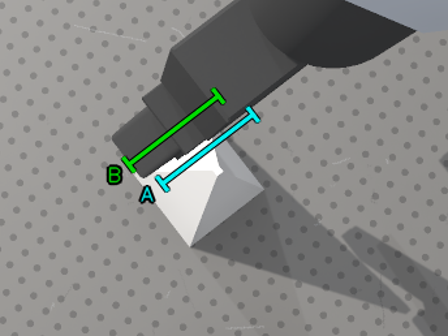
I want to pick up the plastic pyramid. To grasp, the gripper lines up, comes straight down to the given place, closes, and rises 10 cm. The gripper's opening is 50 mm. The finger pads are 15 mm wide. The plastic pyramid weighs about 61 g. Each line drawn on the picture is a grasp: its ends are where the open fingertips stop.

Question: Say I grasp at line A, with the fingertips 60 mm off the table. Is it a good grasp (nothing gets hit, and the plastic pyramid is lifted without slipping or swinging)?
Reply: Yes.
